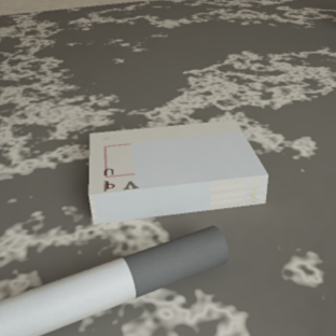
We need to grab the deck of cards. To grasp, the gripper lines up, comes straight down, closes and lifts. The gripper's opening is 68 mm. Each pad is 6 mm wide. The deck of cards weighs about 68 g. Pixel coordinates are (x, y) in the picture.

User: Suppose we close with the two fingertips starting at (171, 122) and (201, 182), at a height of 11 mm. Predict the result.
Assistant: A finger hits the deck of cards on the way in.
